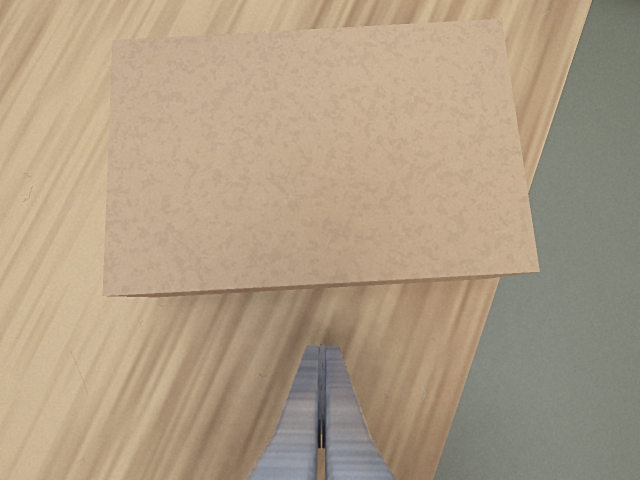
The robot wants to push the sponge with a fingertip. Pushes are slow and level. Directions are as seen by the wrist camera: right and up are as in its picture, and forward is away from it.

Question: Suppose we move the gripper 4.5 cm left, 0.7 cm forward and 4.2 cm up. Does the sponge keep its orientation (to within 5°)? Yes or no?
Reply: No

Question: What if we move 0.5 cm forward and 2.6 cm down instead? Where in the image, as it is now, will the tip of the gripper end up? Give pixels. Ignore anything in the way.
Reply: [322, 441]

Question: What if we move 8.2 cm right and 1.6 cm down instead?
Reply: [616, 417]

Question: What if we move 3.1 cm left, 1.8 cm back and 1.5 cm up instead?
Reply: [190, 319]
